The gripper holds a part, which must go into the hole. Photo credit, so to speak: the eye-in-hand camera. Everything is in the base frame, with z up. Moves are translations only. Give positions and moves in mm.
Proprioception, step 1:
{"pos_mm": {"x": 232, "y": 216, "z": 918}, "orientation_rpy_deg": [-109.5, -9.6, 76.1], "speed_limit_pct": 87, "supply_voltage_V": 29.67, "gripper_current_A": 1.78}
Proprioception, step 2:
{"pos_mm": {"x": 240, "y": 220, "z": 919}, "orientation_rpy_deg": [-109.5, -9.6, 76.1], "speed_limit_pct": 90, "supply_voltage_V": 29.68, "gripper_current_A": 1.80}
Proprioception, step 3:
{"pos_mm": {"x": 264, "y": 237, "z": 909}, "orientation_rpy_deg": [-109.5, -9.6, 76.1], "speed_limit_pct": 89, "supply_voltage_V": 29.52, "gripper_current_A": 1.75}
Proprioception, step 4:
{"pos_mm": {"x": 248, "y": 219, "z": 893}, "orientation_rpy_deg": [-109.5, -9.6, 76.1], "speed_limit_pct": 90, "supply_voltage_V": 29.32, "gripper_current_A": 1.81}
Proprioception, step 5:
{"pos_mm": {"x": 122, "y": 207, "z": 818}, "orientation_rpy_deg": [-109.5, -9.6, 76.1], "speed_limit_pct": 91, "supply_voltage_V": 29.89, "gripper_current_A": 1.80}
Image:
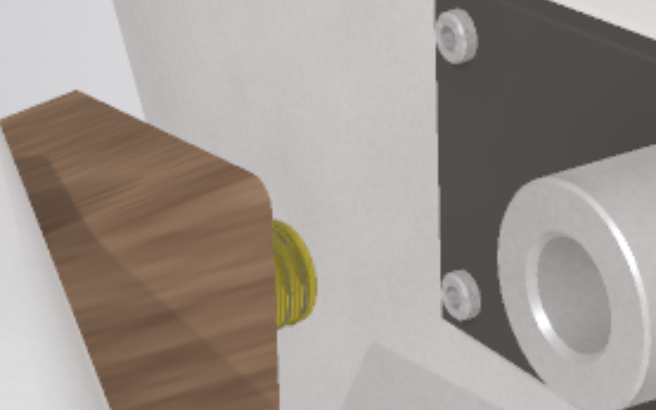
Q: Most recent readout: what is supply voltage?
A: 29.89 V

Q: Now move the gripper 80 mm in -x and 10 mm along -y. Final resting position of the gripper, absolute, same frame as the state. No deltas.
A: {"x": 42, "y": 197, "z": 818}
